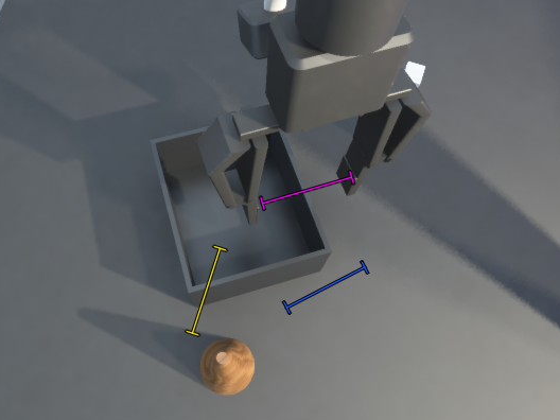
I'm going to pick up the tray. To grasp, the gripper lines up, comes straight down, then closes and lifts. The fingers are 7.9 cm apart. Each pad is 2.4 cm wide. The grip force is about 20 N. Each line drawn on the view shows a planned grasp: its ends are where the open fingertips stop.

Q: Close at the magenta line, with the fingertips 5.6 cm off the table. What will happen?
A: The fingers miss it, and close on air.
